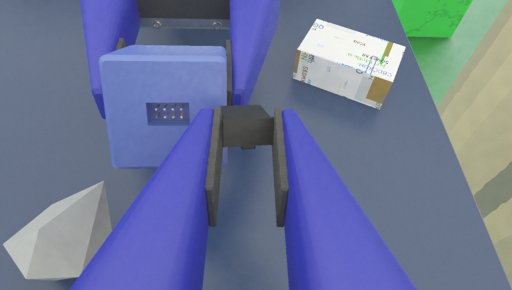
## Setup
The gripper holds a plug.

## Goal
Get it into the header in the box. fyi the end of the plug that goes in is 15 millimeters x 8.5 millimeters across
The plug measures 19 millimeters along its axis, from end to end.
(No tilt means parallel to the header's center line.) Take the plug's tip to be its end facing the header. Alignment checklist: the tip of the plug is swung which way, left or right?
left

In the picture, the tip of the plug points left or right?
left

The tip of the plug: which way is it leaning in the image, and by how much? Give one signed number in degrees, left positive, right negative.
7°

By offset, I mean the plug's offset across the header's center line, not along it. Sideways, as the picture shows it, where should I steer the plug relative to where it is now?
Further left

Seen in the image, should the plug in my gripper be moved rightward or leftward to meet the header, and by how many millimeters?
Leftward, 25.4 mm

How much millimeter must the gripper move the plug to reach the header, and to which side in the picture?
25.4 mm to the left
